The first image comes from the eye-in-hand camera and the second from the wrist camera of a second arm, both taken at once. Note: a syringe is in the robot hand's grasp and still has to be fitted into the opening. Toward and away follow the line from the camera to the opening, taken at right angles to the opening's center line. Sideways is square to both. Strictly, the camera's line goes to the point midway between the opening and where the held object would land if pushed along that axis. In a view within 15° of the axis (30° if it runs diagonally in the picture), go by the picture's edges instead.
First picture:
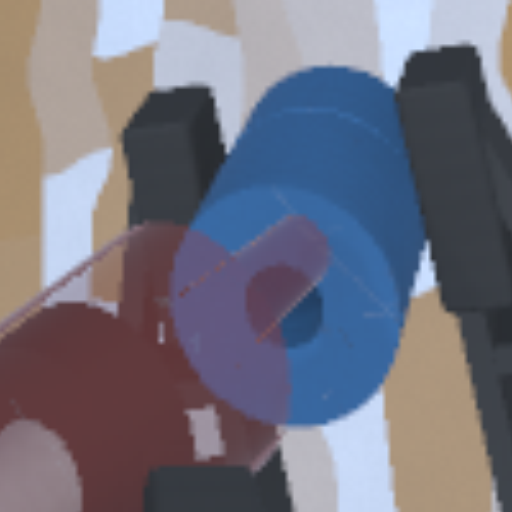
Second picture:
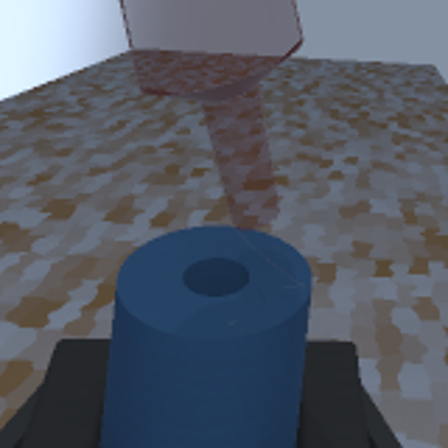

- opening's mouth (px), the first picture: (283, 306)
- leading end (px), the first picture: (302, 247)
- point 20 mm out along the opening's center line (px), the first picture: (220, 466)
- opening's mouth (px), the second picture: (216, 276)
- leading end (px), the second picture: (256, 218)
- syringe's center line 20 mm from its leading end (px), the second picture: (213, 21)
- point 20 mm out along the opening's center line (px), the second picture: (238, 64)
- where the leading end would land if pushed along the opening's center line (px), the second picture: (253, 245)
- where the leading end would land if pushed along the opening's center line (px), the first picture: (310, 229)

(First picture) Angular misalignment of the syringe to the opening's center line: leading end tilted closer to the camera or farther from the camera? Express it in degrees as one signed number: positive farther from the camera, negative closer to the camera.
-7

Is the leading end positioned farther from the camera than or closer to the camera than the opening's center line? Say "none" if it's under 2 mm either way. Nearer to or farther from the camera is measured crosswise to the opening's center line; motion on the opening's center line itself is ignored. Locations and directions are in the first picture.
closer

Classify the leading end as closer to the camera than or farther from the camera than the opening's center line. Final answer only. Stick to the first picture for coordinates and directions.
closer

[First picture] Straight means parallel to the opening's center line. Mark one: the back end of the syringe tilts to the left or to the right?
left

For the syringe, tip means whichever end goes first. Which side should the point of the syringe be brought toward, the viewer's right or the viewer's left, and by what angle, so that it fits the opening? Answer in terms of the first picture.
The viewer's left, 17°

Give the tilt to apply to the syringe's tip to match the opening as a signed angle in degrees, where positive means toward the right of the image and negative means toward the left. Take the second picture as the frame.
-18°

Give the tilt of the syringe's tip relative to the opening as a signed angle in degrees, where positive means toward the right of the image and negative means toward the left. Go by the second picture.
+18°

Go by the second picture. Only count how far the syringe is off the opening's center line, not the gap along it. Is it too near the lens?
No
